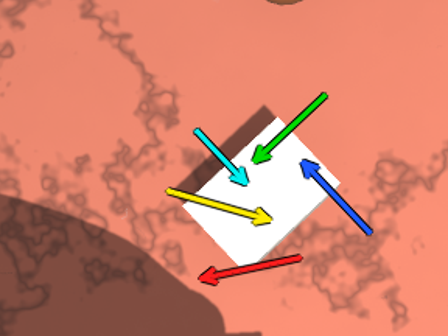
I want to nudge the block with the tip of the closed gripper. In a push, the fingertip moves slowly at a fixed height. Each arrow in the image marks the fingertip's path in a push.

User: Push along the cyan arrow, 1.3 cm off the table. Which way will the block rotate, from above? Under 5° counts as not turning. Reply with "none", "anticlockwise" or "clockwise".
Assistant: none
